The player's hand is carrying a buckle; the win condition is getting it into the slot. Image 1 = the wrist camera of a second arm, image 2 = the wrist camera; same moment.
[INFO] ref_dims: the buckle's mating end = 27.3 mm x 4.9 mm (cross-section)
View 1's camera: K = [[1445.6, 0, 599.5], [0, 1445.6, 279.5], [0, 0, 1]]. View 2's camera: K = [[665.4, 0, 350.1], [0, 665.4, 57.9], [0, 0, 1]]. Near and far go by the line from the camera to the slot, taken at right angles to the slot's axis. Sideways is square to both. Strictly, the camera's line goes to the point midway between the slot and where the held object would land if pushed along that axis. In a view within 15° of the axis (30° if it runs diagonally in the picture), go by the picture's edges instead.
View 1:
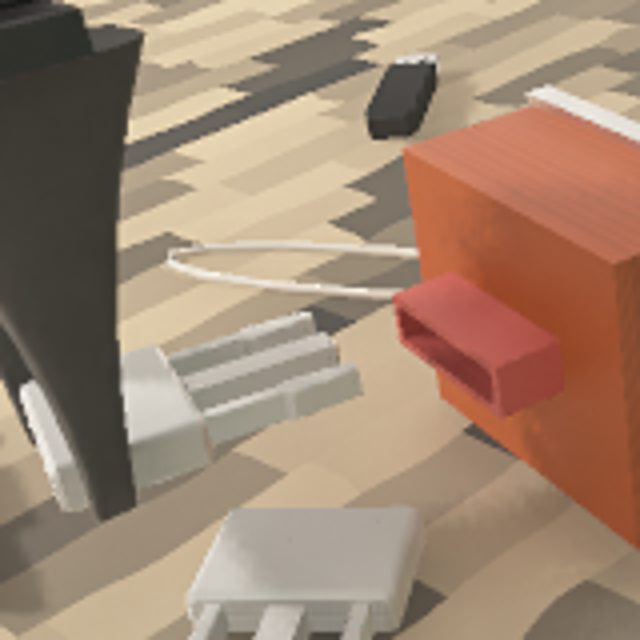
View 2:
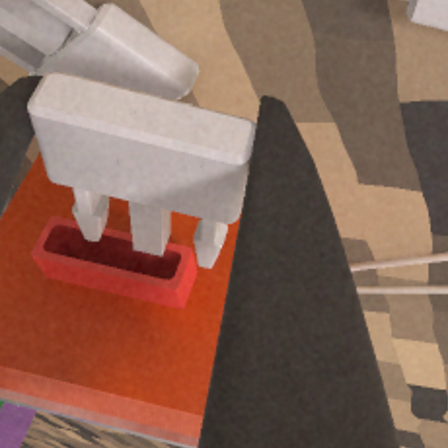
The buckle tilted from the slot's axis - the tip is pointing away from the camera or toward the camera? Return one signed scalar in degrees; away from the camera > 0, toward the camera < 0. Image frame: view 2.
5
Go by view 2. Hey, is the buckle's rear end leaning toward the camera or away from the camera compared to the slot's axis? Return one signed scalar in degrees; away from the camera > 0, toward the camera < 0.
-5
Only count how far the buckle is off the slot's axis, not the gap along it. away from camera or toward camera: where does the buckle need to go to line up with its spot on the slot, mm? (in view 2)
away from camera, 8.6 mm
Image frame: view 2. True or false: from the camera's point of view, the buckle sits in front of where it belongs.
True
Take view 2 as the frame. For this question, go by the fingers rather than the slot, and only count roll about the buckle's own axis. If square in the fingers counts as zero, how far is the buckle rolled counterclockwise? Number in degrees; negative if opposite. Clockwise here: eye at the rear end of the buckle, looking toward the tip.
-6
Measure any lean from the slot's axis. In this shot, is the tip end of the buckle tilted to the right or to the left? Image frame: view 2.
It's tilted to the left.
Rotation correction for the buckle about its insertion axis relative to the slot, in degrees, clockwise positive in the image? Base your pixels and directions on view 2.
+3
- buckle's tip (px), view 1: (334, 350)
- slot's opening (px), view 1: (444, 354)
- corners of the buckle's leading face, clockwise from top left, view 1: (307, 309), (357, 367), (363, 395), (313, 336)
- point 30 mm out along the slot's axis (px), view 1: (267, 427)
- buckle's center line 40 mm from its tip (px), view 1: (75, 436)
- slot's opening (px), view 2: (112, 251)
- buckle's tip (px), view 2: (152, 242)
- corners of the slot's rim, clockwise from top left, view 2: (54, 223), (183, 253), (172, 281), (40, 250)
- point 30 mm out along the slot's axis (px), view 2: (78, 181)
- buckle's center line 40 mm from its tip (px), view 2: (146, 132)
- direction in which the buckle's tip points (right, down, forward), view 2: [-0.21, 0.61, 0.76]
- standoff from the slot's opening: 13.2 mm
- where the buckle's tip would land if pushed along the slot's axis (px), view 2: (162, 269)
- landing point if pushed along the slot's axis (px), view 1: (407, 322)
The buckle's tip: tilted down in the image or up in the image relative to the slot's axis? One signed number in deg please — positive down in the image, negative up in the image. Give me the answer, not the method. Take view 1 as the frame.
3
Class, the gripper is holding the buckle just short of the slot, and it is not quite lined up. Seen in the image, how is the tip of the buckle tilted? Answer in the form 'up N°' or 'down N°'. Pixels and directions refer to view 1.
down 3°
